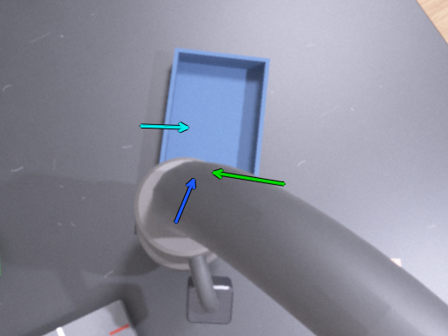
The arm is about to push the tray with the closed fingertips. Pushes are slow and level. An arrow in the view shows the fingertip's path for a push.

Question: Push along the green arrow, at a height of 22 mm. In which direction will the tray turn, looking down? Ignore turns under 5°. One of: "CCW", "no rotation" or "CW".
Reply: CW
